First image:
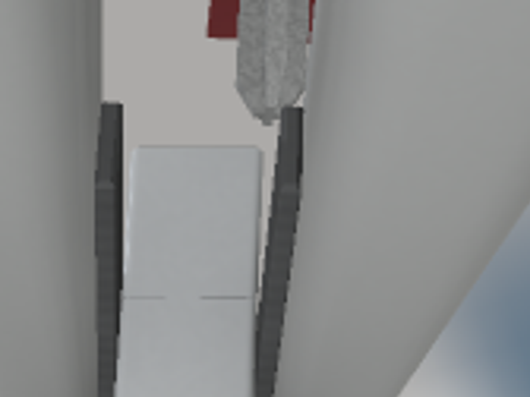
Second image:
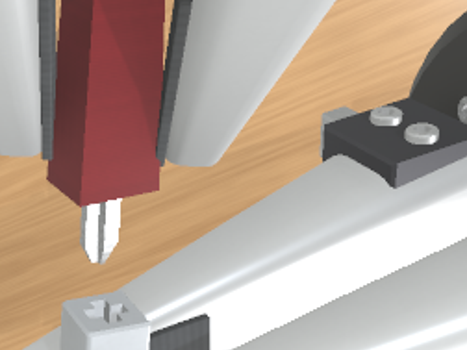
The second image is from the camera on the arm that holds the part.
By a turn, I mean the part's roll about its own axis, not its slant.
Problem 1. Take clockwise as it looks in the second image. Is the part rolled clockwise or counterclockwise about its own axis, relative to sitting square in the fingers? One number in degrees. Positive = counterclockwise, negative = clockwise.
31.4
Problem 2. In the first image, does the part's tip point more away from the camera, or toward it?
toward
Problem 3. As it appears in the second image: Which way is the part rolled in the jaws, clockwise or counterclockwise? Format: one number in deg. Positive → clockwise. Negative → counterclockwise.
-31.4
